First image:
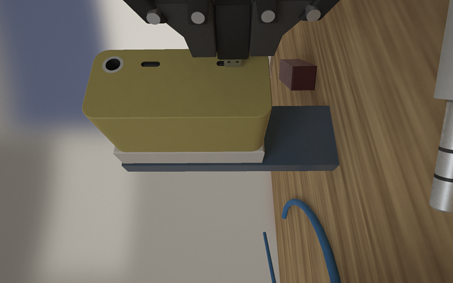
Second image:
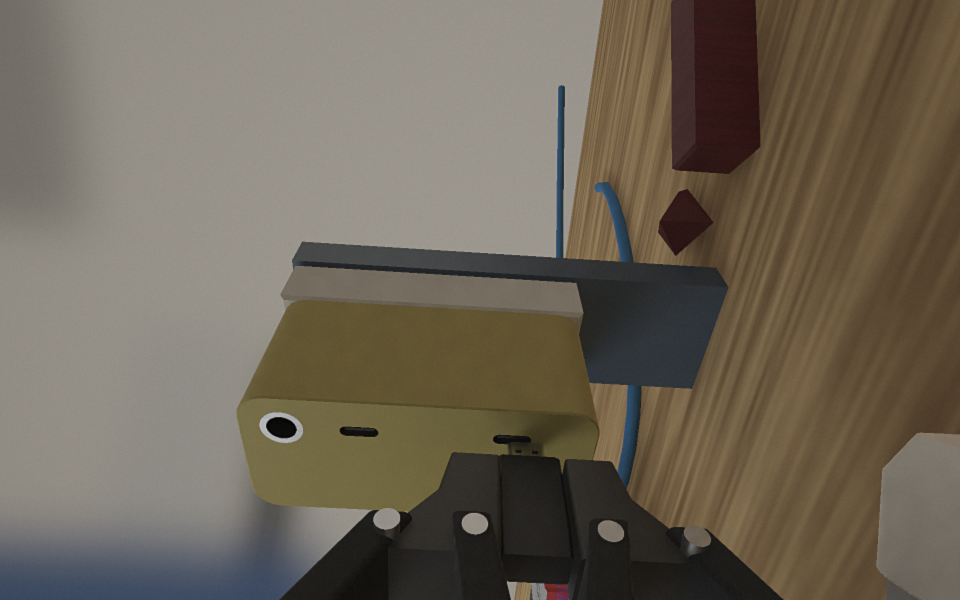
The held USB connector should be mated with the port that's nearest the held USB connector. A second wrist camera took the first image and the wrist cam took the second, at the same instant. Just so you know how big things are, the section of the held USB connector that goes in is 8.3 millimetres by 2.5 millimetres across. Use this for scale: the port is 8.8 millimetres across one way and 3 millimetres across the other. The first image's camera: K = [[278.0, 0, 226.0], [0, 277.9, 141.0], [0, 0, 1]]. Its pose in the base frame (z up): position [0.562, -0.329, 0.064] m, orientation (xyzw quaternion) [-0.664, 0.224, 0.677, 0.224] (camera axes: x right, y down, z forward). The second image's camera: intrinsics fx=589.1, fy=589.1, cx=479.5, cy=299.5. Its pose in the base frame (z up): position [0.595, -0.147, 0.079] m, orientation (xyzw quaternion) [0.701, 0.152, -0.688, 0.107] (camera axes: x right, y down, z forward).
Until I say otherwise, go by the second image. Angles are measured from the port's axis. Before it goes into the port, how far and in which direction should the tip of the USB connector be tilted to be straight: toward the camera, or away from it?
5° toward the camera
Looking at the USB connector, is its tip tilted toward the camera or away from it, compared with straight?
away
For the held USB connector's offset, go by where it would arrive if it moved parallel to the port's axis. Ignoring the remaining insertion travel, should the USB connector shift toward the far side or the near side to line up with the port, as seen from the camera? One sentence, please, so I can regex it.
It should shift toward the near side.
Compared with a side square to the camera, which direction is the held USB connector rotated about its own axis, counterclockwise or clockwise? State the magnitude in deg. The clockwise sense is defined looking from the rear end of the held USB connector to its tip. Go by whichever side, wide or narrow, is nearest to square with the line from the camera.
10 degrees clockwise
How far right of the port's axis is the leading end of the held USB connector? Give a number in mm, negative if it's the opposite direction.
2.9
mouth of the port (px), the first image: (226, 63)
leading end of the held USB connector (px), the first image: (233, 65)
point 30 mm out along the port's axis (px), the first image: (224, 7)
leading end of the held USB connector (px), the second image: (525, 445)
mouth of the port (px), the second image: (512, 440)
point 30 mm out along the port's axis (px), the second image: (518, 562)
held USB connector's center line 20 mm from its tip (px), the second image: (531, 515)
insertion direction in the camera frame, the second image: [0.01, -0.56, 0.83]
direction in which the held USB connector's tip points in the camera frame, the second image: [0.01, -0.48, 0.88]
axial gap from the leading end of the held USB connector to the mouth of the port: 0.3 mm
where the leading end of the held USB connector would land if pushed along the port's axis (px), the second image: (525, 445)
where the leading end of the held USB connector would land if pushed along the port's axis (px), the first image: (233, 65)
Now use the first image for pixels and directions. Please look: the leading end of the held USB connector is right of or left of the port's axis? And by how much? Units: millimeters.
3.2 mm right
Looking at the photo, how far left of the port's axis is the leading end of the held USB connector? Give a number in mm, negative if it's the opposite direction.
-3.2
